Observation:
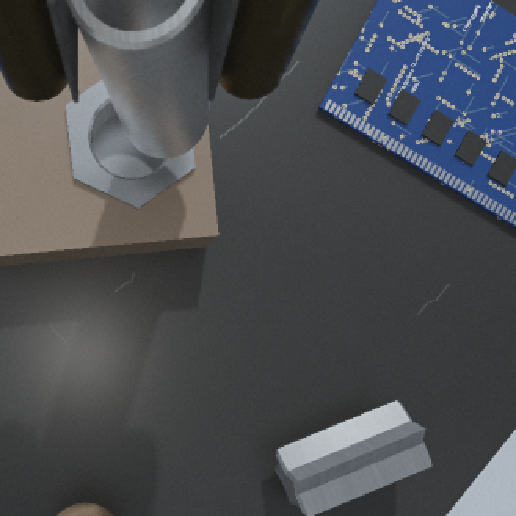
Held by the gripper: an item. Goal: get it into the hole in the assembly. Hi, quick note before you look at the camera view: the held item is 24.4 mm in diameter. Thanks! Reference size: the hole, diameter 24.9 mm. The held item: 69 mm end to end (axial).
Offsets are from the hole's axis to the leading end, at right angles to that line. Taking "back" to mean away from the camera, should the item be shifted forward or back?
forward

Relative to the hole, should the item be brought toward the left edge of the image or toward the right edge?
It should be brought toward the left edge.

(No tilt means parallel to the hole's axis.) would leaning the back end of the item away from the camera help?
yes

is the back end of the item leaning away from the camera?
no

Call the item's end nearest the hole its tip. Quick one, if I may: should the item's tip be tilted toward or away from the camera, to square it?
Toward

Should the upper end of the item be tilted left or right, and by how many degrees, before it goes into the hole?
Right, 10 degrees

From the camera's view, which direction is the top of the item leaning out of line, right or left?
Left

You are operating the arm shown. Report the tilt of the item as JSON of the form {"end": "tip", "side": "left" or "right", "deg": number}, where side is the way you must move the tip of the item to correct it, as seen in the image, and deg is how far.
{"end": "tip", "side": "left", "deg": 10}
